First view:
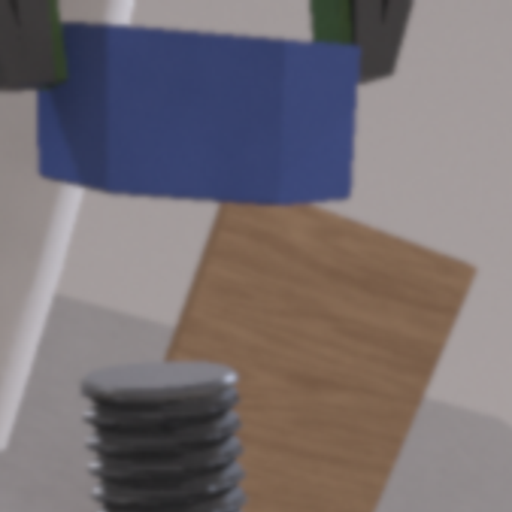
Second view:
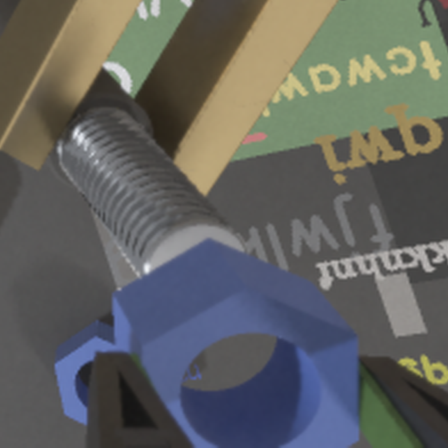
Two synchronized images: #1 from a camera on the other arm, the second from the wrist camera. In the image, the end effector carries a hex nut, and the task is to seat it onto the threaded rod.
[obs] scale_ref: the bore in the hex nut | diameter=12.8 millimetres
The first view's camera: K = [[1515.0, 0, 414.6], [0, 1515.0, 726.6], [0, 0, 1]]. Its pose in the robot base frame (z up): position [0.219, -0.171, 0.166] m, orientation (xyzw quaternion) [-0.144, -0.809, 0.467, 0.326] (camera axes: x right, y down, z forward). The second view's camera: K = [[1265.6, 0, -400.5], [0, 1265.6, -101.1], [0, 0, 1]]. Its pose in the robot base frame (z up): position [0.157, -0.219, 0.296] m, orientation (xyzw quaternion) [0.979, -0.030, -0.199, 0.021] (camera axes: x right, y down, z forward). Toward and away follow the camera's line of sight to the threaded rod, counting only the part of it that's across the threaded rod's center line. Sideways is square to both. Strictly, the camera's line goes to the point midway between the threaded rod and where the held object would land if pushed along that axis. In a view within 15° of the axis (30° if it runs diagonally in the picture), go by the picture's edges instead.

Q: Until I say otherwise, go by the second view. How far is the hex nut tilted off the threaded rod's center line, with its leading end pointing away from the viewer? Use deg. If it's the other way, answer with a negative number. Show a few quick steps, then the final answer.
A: If it were straight, the hex nut would be seen about 40° from end-on
It's seen about 35° from end-on
Its back end leans 40 - 35 = 5° toward the viewer, so its leading end points away from the viewer
Final answer: 5

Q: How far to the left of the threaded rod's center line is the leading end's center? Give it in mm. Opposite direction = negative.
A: 3.1

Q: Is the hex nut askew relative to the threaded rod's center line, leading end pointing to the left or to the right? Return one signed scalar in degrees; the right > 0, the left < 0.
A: 2
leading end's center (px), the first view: (196,189)
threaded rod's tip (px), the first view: (159,373)
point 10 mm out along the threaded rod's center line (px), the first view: (147,231)
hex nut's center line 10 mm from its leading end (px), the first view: (199,36)
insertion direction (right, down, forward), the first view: [0.02, 0.92, 0.39]
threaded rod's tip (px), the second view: (197,268)
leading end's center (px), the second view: (211,335)
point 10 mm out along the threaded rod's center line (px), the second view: (238,320)
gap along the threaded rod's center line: 12.6 mm
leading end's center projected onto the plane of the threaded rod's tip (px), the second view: (162,268)
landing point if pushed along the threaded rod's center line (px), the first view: (209,368)
